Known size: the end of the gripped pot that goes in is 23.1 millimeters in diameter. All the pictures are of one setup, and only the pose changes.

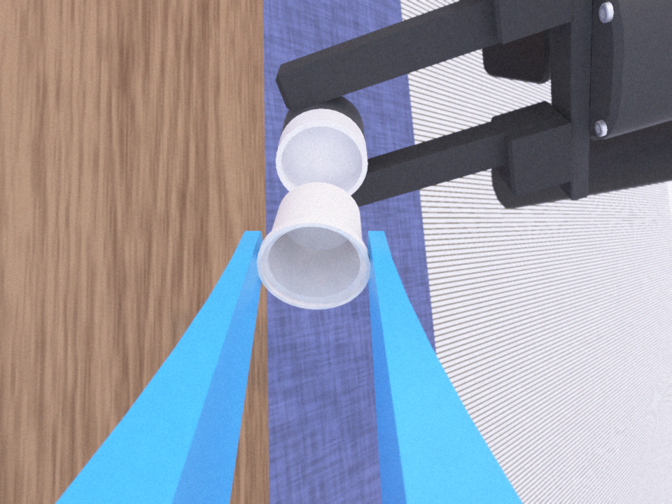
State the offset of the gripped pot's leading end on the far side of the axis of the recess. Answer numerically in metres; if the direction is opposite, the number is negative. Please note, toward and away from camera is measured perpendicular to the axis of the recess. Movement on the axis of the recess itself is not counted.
0.0032
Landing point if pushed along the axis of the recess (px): x=321, y=174

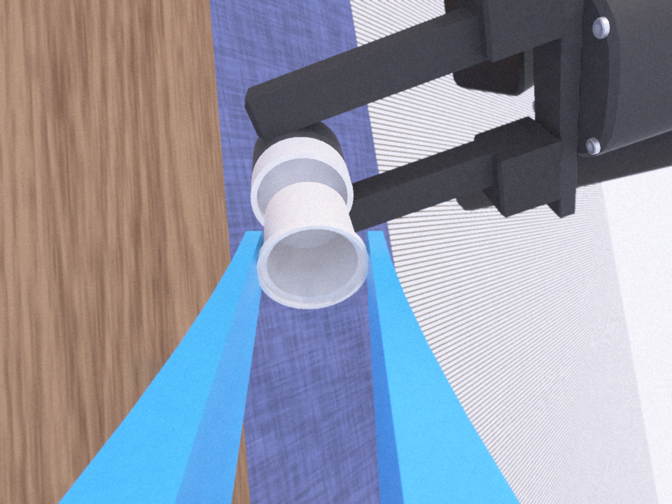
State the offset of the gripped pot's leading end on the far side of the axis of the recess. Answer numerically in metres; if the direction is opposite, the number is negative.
0.0022
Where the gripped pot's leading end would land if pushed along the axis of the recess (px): x=305, y=205

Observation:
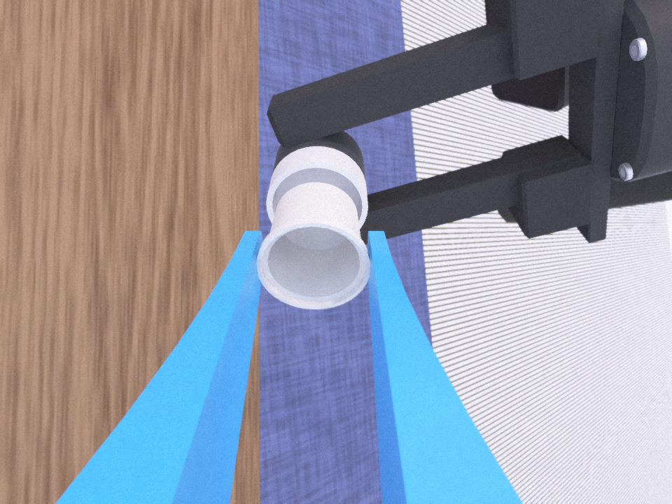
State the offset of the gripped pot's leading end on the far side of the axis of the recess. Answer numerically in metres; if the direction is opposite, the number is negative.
0.0000
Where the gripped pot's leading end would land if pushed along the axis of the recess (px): x=317, y=208

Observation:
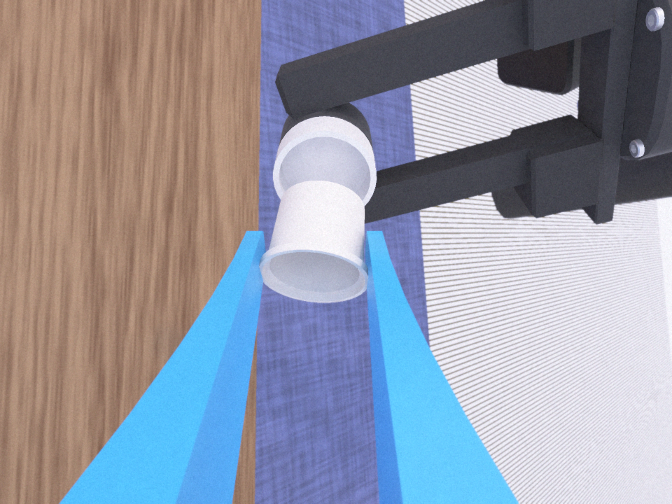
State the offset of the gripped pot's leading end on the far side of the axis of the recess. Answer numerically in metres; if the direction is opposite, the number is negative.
0.0038
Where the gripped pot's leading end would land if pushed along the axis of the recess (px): x=323, y=191

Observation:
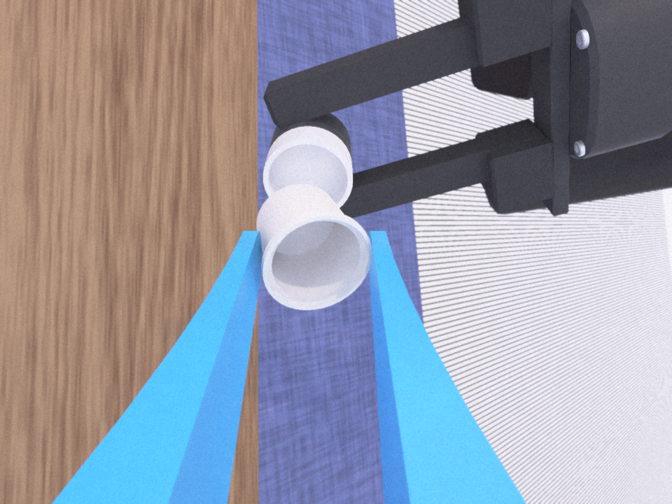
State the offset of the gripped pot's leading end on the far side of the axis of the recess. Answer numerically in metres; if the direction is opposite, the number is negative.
-0.0014
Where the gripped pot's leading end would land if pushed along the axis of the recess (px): x=302, y=176

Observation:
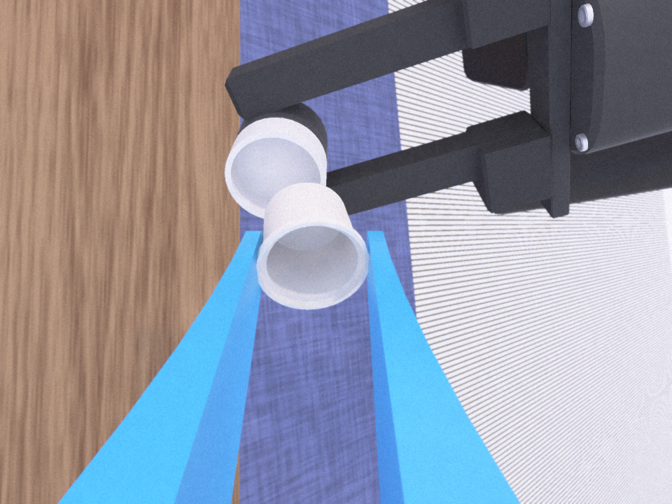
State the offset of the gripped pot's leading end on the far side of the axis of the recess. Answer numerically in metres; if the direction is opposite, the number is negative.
0.0044
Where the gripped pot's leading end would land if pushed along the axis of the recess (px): x=307, y=197

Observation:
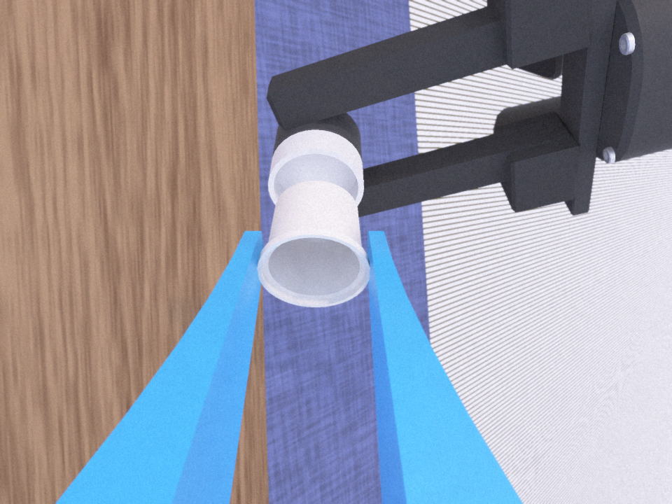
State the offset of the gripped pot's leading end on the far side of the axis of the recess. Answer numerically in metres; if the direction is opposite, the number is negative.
-0.0039
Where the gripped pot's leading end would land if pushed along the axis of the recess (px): x=318, y=179

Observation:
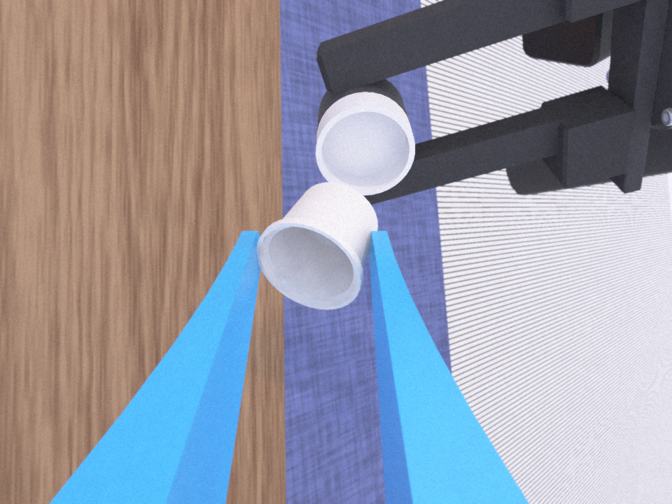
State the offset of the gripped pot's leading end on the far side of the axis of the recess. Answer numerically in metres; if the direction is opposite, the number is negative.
0.0092
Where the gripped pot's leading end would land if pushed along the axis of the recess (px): x=337, y=182
